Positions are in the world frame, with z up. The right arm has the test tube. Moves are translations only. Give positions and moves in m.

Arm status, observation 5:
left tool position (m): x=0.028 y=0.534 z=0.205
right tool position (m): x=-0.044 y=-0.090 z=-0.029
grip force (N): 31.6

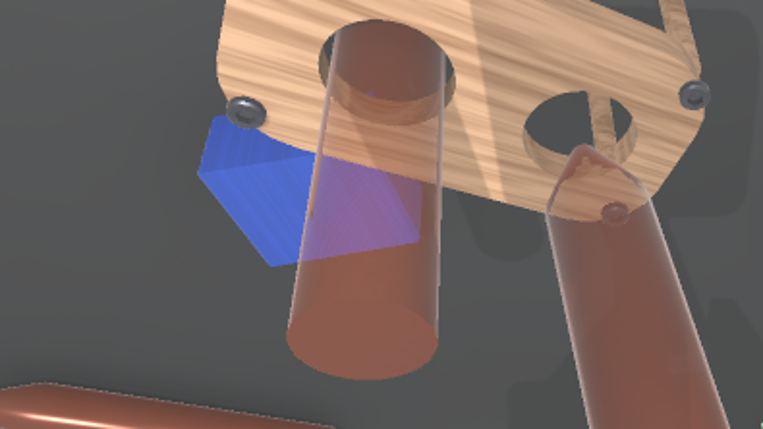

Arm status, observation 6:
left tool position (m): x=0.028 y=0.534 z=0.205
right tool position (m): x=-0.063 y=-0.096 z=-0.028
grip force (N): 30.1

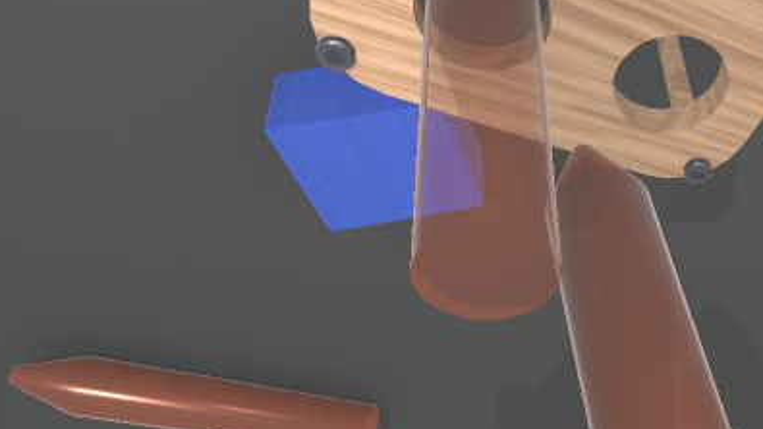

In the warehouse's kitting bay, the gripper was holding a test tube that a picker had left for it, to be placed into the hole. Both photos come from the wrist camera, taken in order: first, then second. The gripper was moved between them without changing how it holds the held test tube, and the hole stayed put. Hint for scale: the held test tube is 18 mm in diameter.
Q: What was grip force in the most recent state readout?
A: 30.1 N
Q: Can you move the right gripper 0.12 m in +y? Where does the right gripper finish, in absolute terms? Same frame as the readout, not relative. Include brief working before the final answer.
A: Now at x=-0.063 y=-0.096 z=-0.028
Move by x=0.000 y=0.120 z=0.000
x: -0.063 + 0.000 = -0.063
y: -0.096 + 0.120 = 0.024
z: -0.028 + 0.000 = -0.028
Final answer: x=-0.063 y=0.024 z=-0.028
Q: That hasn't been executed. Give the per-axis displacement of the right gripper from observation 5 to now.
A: x=-0.019 y=-0.006 z=0.001
